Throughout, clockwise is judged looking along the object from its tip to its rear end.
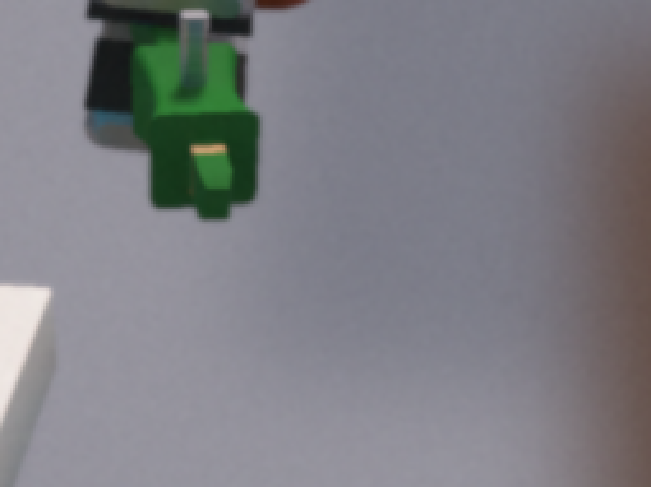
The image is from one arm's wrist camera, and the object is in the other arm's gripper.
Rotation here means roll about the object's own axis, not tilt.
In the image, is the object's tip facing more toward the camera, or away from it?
toward
